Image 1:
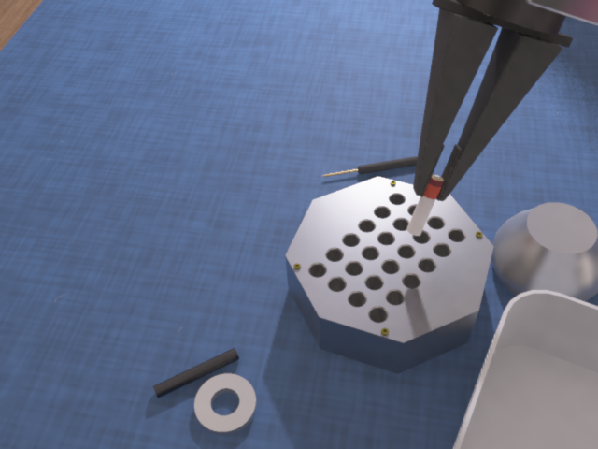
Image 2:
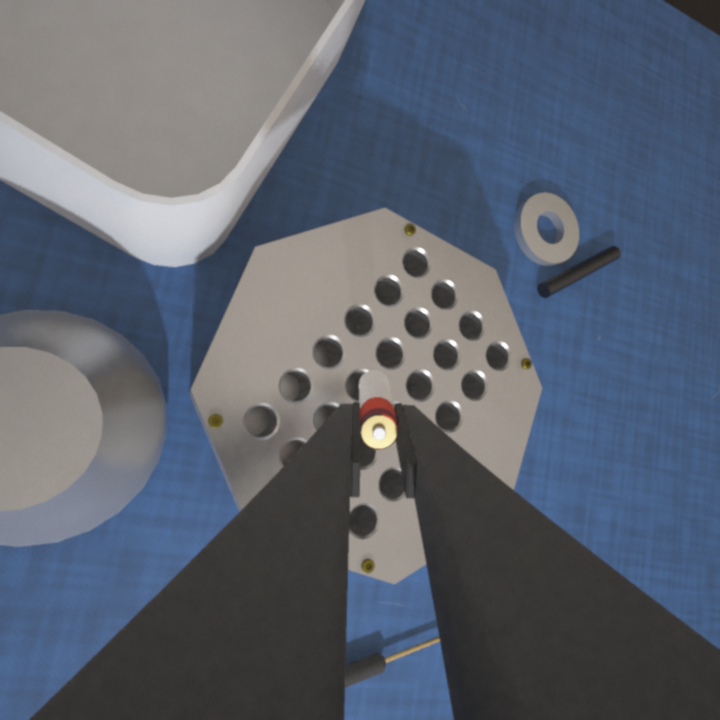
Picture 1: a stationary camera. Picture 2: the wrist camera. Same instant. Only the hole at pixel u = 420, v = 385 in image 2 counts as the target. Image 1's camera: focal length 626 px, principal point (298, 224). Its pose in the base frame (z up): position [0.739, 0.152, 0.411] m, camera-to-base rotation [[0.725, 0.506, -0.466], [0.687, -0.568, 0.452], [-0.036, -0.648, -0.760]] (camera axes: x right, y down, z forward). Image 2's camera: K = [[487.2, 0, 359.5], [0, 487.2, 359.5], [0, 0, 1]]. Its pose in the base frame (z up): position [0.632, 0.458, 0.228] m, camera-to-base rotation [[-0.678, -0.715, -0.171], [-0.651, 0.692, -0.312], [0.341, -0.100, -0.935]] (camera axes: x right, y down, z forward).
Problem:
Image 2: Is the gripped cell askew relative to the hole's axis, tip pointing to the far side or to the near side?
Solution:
Far side
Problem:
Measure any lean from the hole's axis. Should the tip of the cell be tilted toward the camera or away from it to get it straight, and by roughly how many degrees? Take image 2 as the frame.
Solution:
Toward the camera, 22°
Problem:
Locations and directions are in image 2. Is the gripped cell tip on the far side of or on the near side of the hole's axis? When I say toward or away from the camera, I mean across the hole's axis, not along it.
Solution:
Near side
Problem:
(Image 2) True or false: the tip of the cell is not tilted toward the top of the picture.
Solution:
False
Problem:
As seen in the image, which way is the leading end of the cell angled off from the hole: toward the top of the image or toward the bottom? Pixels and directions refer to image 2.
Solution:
top
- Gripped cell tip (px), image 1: (413, 232)
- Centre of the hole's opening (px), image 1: (370, 253)
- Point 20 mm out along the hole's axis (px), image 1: (371, 235)
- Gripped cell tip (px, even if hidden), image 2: (373, 383)
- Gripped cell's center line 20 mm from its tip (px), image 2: (375, 402)
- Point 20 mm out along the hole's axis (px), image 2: (444, 382)
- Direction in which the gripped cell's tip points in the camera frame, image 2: [0.00, -0.25, 0.97]
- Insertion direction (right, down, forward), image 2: [-0.34, 0.10, 0.93]
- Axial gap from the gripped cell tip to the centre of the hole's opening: 21.7 mm
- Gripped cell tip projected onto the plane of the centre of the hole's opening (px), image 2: (353, 386)
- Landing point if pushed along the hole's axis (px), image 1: (410, 250)
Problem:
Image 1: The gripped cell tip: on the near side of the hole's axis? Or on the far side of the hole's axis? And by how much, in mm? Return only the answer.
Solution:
Far side, 6.7 mm
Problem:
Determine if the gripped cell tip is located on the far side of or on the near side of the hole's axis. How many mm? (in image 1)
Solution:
Far side, 6.7 mm
